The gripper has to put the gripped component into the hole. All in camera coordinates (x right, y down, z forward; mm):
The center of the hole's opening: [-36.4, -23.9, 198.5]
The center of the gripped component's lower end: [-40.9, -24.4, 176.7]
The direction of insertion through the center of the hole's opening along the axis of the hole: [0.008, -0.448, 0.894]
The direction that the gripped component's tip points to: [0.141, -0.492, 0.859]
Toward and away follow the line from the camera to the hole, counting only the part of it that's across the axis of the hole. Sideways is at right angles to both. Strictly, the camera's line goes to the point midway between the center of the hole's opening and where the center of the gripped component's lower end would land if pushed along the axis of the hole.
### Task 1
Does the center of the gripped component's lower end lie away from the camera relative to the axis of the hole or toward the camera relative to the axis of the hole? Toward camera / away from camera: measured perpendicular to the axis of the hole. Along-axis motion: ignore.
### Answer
Toward
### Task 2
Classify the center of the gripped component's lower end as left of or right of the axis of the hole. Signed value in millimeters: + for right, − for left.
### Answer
-9.3
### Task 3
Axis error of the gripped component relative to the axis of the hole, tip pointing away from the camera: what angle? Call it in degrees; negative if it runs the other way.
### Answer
-7
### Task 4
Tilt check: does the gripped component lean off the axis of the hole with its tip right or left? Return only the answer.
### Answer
Right
